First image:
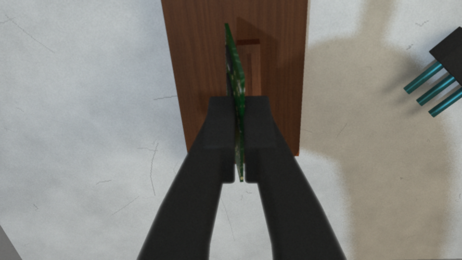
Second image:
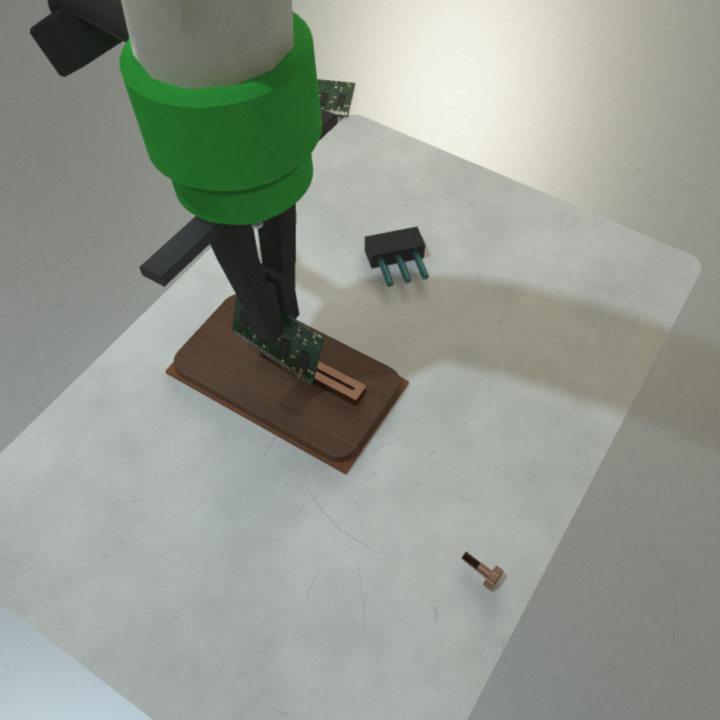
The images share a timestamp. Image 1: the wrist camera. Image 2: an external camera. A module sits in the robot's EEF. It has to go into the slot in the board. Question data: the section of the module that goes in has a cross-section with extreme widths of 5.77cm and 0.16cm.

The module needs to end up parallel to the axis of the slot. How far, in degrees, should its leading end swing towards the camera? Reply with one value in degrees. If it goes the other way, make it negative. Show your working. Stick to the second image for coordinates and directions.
If it were straight, the module would be seen about 35° from end-on
It's seen about 38° from end-on
Its rear end leans 38 - 35 = 3° away from the camera, so its leading end points towards the camera
Final answer: -3
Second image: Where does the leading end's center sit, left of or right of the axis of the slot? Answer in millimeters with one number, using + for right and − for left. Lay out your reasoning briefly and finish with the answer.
Leading end at (271, 358), slot at (311, 367)
Gap along the axis ≈ 6.9 mm
Pushed straight in, it lands at (272, 365)
Its miss has a component of 38.5 px left
Scale that way ≈ 1.72 px/mm
Offset = 38.5 / 1.72 = 22.4 mm
Final answer: -22.4
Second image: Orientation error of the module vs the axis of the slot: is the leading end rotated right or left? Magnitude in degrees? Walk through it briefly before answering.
Leading end at (271, 358)
30 mm back along its center line: (277, 324)
If it were straight, that would be at (267, 326)
The difference has a component of 10.5 px right
At about 1.85 px/mm, that's 10.5 / 1.85 = 5.7 mm
Its rear end leans asin(5.7 / 30) = 11° that way, so its leading end points left
Final answer: left, 11°
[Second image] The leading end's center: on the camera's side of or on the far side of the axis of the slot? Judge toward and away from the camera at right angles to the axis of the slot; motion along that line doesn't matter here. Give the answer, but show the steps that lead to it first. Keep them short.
The second image: leading end at (271, 358), slot at (311, 367)
The first image: leading end at (227, 78), slot at (250, 104)
Let g be the gap along the axis, d the offset away from the second image's camera, and s the offset to the right in the second image
s ≈ -22.3 mm
In the second image it looks 6.6 mm out along the axis: 0.56 g + 0.83 d + 0.04 s = 6.6
In the first image it looks -13.6 mm out along the axis: 0.53 g - 0.52 d + 0.67 s = -13.6
Solving: g = 6.9 mm, d = 4.4 mm
Final answer: far side
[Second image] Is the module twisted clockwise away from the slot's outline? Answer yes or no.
Yes
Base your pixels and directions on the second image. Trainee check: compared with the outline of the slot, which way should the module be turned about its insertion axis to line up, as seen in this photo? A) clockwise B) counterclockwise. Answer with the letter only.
B
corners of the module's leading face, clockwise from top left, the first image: (224, 24), (228, 24), (230, 121), (227, 121)
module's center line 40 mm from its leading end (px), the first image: (241, 133)
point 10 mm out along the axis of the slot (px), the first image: (251, 114)
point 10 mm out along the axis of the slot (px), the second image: (311, 357)
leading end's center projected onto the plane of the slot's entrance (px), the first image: (227, 71)
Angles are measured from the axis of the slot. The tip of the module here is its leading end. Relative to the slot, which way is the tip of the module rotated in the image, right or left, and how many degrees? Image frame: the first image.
Left, 9 degrees
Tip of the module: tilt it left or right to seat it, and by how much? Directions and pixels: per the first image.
Right by 9°
